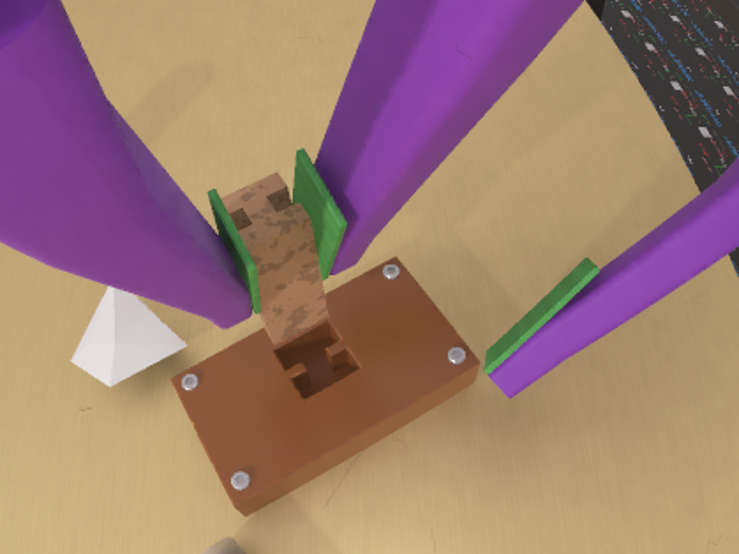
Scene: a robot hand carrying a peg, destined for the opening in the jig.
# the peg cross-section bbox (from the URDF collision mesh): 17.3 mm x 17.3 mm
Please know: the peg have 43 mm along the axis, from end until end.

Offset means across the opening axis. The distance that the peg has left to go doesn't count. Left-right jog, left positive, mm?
-4.1 mm
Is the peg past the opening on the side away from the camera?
Yes
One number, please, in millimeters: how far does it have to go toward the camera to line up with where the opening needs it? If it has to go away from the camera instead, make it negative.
+7.2 mm
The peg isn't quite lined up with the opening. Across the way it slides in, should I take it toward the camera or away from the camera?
toward
